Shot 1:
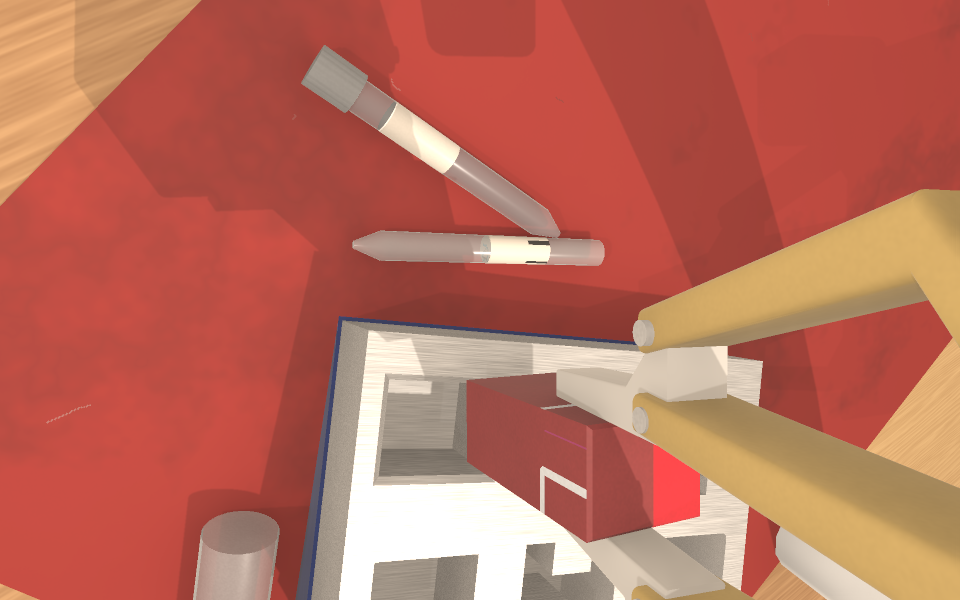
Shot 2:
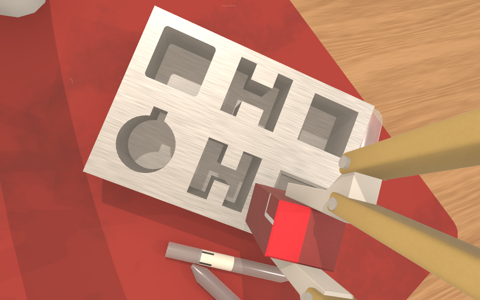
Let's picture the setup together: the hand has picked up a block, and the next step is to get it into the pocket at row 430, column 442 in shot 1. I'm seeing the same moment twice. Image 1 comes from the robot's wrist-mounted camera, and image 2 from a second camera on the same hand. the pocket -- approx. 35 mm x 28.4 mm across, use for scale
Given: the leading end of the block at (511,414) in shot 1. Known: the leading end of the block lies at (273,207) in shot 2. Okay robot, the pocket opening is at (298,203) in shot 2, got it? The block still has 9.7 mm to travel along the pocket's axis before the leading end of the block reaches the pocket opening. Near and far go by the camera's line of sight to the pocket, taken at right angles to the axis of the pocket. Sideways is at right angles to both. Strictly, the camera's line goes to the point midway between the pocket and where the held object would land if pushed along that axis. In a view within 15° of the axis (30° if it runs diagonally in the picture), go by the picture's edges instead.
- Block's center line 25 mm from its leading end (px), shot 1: (557,434)
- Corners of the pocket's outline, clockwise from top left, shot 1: (391,380), (499,385), (489,476), (380,478)
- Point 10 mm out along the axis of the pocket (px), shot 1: (454,438)
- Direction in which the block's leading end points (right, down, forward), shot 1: [-0.43, -0.02, 0.90]
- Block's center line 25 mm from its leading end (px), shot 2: (284,217)
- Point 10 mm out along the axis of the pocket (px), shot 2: (304,206)
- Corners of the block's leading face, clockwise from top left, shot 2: (256,184), (300,195), (291,230), (246,219)
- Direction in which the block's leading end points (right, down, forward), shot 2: [-0.12, 0.01, 0.99]
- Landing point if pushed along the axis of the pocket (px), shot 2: (269,204)
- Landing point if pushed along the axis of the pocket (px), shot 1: (497,408)
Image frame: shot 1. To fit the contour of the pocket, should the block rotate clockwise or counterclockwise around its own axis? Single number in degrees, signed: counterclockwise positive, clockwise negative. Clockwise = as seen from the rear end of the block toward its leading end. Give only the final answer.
-7
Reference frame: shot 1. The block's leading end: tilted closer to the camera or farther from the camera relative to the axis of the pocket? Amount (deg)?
1° closer
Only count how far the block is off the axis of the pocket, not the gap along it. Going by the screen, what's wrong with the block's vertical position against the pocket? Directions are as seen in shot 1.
It's high
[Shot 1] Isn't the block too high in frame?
Yes
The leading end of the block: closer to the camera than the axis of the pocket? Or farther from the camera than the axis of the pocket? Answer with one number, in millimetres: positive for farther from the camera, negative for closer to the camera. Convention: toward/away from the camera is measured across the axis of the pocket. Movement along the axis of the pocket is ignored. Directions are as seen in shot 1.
+13.0
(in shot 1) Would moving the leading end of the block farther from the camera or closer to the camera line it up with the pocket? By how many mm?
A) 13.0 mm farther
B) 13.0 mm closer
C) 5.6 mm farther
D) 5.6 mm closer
B
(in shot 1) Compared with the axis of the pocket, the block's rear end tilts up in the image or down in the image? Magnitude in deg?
1° up
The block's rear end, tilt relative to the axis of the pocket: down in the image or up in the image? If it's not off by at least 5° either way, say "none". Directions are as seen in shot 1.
none
